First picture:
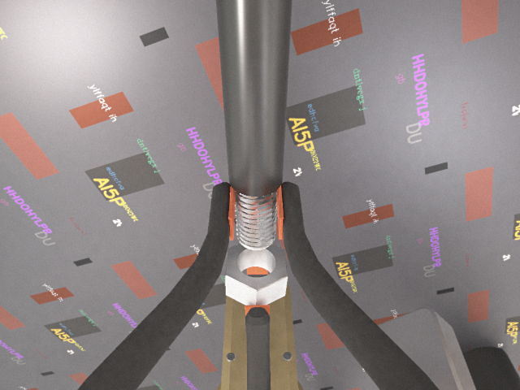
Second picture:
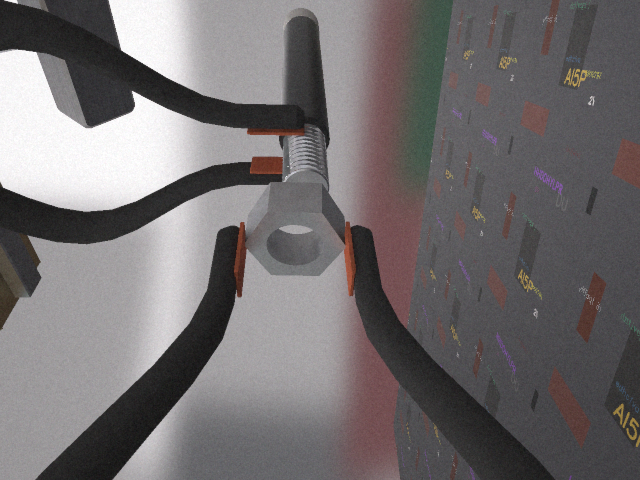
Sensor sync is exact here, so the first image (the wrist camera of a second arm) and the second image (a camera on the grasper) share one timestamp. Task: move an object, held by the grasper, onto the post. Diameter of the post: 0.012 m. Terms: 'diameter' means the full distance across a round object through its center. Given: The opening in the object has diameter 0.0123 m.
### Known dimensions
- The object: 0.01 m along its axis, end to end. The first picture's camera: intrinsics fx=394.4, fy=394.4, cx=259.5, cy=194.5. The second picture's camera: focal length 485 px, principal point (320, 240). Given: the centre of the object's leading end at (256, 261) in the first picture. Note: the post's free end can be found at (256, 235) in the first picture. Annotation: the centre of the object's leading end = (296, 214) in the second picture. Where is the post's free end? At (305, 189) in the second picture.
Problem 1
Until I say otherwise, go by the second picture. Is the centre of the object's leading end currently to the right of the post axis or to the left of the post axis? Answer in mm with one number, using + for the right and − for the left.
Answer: -2.3
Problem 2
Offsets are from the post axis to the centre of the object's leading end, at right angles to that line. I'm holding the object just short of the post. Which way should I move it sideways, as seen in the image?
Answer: Right.
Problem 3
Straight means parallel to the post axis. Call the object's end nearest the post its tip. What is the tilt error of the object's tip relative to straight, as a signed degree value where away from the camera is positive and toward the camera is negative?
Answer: -2°
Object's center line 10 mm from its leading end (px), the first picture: (255, 280)
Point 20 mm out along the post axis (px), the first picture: (256, 274)
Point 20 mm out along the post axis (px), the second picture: (307, 244)
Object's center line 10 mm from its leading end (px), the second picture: (295, 245)
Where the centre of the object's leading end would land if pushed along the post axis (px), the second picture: (296, 189)
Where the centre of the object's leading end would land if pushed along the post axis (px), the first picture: (256, 241)
